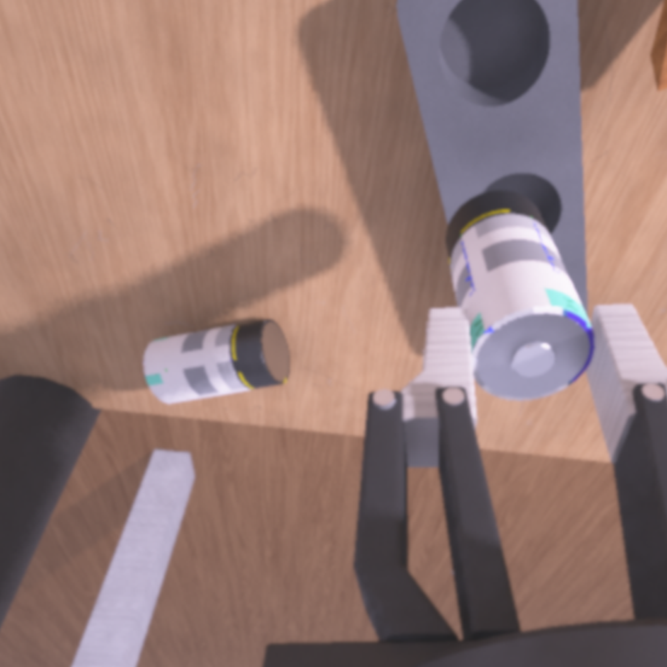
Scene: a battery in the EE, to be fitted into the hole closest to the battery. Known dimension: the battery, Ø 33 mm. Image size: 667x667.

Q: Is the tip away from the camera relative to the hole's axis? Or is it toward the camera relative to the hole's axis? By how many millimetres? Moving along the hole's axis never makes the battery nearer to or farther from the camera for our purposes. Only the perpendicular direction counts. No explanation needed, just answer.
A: 11.5 mm toward
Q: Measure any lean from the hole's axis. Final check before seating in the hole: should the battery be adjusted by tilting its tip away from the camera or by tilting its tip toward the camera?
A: It should be adjusted by tilting its tip 2° toward the camera.
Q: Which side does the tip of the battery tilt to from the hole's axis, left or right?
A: left
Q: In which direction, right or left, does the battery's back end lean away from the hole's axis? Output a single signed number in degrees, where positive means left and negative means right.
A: -5
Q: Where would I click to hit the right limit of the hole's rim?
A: (561, 204)
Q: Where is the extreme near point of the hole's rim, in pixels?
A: (510, 174)
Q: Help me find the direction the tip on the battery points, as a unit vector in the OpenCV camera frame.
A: [-0.09, -0.71, 0.70]
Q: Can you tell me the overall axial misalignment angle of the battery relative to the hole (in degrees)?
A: 5
